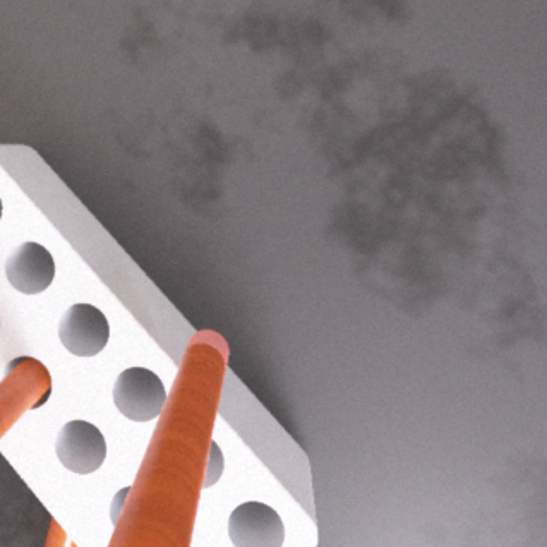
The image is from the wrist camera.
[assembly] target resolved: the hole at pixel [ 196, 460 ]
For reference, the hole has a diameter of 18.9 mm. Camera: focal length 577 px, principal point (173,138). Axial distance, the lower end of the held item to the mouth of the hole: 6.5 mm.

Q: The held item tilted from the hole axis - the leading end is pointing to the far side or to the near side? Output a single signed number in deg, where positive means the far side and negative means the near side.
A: -1.2
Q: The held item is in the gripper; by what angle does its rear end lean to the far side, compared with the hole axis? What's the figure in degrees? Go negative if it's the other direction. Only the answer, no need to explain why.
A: 1.2
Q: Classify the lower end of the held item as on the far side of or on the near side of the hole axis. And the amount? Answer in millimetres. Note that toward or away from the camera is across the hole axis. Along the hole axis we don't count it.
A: Near side, 39.1 mm
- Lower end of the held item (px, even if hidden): (207,349)
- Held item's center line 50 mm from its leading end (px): (184,429)
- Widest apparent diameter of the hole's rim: 60 px
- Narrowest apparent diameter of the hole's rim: 54 px
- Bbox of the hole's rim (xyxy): [168, 432, 224, 489]
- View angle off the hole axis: 29.6°
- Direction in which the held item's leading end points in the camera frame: [0.17, -0.01, 0.99]
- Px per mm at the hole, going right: 3.1
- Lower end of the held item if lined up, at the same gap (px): (193,471)
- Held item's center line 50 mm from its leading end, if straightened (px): (184,425)
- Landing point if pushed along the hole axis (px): (210,342)
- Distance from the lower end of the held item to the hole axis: 39.5 mm
